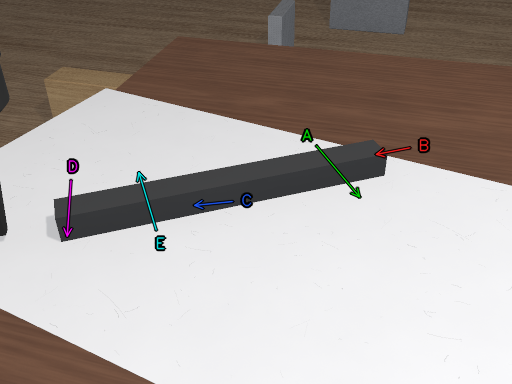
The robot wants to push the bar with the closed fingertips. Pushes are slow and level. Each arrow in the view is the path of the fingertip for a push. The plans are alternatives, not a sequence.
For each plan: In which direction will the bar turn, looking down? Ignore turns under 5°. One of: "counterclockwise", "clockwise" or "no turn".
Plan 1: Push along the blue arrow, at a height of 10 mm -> no turn
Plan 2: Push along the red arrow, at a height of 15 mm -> no turn
